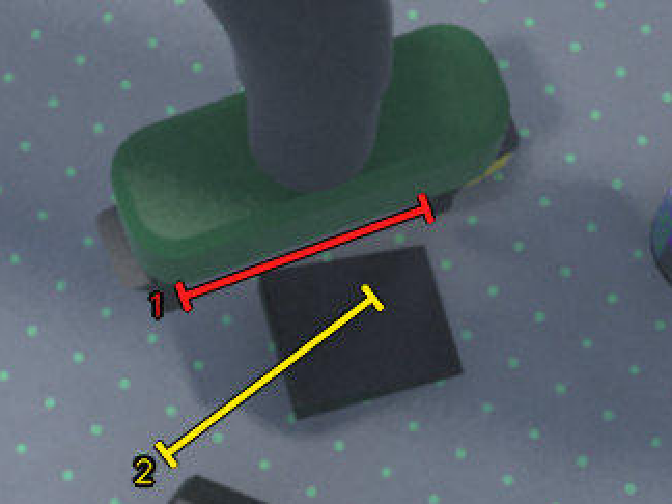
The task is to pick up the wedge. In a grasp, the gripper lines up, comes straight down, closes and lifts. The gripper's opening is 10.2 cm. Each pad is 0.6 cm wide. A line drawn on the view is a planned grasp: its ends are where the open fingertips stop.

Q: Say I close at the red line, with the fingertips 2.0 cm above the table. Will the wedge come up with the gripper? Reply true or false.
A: false
